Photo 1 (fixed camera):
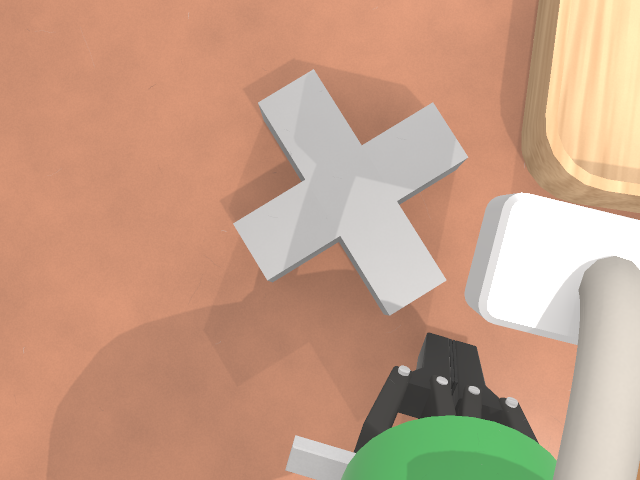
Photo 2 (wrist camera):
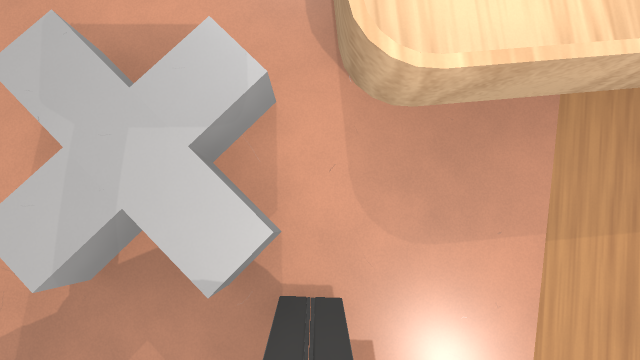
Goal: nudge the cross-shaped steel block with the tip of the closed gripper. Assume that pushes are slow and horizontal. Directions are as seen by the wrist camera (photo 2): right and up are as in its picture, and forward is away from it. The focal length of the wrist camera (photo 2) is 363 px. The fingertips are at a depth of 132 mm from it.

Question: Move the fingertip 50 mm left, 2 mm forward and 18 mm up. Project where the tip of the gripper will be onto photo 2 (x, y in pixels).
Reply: (173, 261)

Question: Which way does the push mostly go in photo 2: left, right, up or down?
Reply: left

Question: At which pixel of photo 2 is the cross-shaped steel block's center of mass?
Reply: (146, 155)

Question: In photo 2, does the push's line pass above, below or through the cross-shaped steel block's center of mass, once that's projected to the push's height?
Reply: Below it

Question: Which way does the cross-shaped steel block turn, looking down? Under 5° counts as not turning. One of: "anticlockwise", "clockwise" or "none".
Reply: clockwise

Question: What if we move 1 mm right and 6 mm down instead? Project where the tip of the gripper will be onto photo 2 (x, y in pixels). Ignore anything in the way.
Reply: (313, 329)
